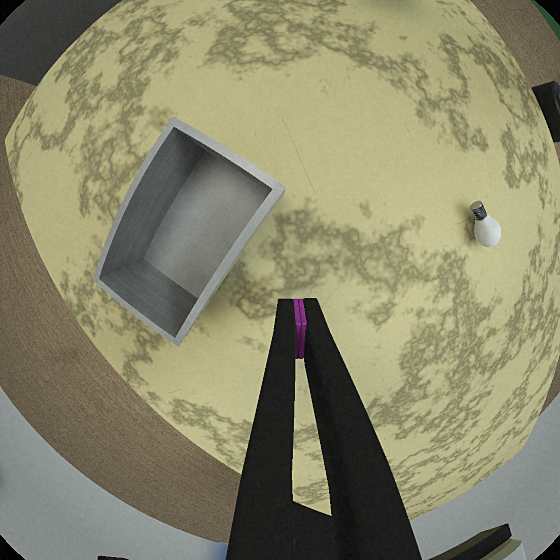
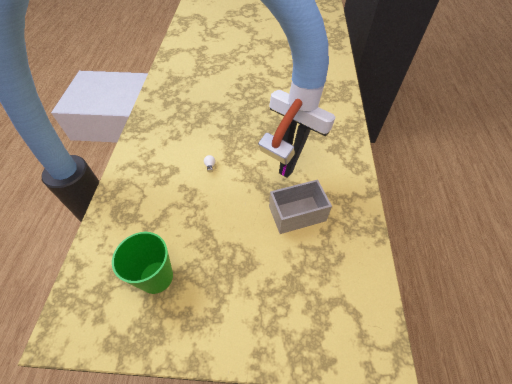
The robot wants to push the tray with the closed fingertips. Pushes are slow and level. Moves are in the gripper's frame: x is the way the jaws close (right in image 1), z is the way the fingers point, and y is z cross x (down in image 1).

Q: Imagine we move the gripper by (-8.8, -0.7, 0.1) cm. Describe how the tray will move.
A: It slides, and turns clockwise by about 35° (seen from above).

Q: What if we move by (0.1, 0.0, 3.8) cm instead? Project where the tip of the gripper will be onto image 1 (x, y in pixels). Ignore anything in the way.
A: (295, 282)

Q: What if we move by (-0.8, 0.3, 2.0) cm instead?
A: (281, 301)

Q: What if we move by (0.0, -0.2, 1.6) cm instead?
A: (295, 297)

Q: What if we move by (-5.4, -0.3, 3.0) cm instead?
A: (211, 283)

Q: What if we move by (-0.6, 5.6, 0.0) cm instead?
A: (284, 381)

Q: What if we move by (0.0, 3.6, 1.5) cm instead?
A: (293, 345)

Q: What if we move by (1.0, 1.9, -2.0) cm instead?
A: (316, 367)
